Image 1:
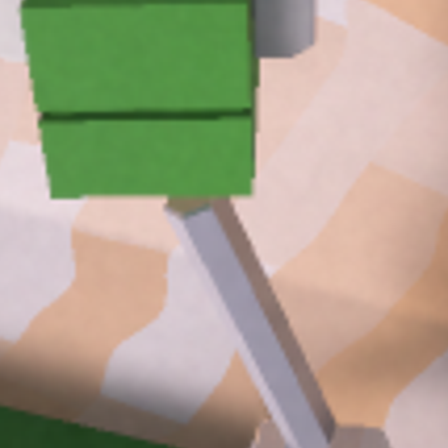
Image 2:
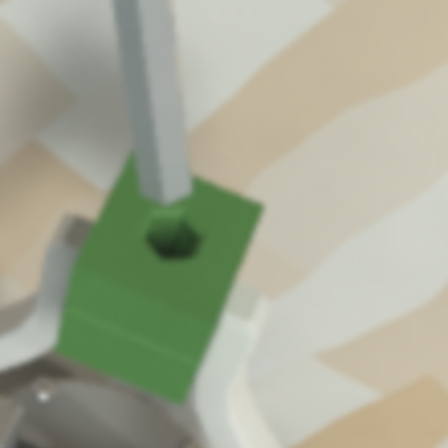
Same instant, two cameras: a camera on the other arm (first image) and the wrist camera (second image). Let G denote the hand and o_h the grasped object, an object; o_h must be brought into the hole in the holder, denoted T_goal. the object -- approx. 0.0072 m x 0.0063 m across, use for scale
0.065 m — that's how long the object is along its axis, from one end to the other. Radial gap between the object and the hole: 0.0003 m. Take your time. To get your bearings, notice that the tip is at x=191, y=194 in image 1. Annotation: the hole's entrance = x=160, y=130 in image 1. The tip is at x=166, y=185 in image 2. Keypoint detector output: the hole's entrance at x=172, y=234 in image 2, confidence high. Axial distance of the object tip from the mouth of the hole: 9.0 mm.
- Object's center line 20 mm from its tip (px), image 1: x=251, y=313
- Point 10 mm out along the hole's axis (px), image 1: x=167, y=201
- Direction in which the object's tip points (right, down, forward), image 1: [-0.30, -0.62, -0.72]
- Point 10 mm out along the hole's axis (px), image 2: x=188, y=189
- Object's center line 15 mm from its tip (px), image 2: x=155, y=99
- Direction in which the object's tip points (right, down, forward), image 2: [0.01, 0.65, 0.76]
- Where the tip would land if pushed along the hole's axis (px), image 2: x=153, y=225
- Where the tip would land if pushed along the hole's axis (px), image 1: x=186, y=130
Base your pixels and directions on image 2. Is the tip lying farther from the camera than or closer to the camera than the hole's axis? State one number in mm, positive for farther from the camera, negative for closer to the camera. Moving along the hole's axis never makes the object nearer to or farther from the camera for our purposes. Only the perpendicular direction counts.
0.3
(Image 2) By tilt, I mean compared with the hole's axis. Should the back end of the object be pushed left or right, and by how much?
Right, 17°
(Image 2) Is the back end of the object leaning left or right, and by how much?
Left, 17°
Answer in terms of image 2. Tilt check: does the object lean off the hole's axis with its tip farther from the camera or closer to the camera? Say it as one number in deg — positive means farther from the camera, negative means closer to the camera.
-2
